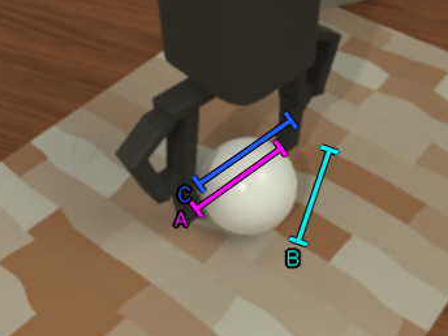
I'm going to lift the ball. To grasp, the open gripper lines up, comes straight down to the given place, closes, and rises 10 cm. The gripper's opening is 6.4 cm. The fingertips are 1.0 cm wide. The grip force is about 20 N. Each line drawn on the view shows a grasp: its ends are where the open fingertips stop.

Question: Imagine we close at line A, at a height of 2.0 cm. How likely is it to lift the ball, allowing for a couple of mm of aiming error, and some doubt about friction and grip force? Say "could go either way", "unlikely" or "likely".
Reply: likely
